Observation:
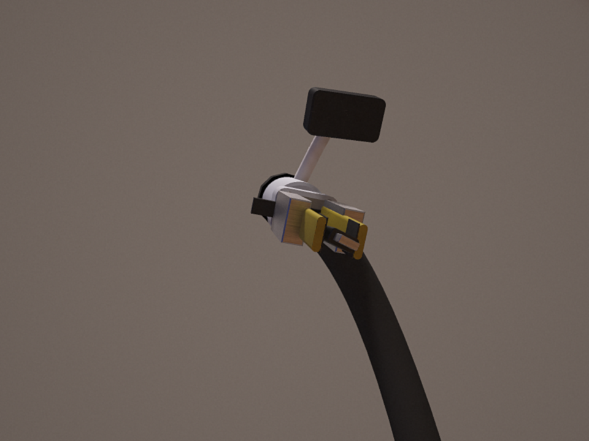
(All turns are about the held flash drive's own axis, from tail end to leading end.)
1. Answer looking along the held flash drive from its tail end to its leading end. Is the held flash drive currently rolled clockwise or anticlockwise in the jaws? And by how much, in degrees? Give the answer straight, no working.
anticlockwise, 16 deg
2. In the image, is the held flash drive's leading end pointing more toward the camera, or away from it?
toward
